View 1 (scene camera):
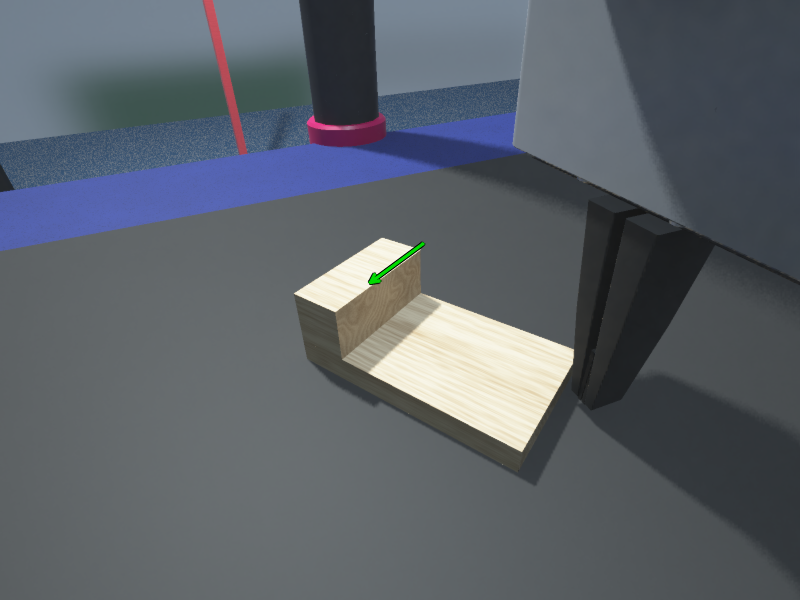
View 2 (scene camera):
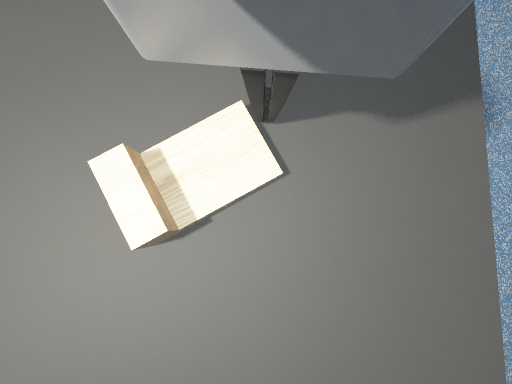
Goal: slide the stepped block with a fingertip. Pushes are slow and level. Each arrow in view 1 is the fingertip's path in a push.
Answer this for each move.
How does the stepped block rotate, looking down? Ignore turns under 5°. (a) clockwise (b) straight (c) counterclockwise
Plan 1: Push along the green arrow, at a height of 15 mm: c
